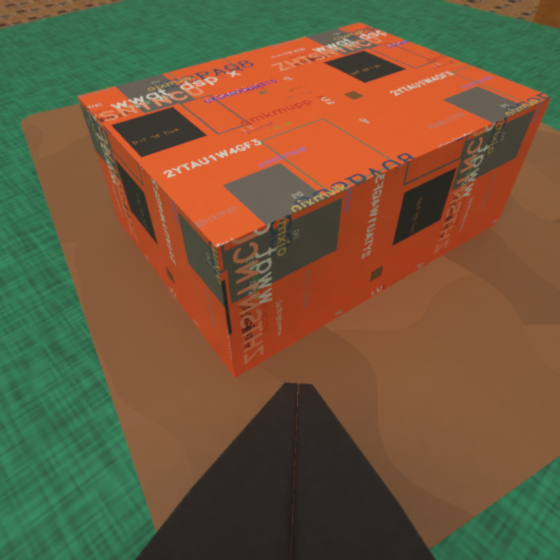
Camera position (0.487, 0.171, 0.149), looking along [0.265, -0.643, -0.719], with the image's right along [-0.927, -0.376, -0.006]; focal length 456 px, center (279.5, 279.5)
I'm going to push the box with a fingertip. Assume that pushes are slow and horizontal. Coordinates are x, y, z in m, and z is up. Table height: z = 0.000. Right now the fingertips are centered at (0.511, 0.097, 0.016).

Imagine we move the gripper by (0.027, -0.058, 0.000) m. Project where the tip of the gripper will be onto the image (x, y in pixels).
(285, 258)

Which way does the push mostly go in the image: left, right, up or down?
up

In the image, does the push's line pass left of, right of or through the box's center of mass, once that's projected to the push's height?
Left of it

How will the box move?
It slides, and turns clockwise by about 10° (seen from above).

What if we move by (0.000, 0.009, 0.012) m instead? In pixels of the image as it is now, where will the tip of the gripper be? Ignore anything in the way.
(287, 397)

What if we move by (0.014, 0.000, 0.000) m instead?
(257, 377)

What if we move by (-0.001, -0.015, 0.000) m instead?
(316, 358)

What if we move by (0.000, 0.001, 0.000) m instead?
(297, 393)

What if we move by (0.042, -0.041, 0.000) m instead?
(236, 275)

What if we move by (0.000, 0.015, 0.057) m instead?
(280, 311)

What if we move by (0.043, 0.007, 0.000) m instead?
(173, 367)
